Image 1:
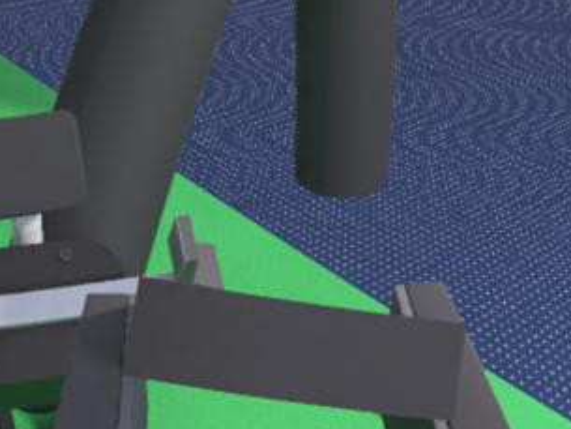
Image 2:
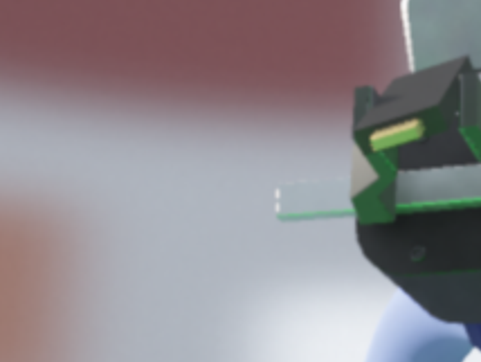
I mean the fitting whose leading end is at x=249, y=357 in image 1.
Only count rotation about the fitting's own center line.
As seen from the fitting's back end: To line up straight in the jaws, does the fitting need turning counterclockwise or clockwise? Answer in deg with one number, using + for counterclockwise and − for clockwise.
10.7
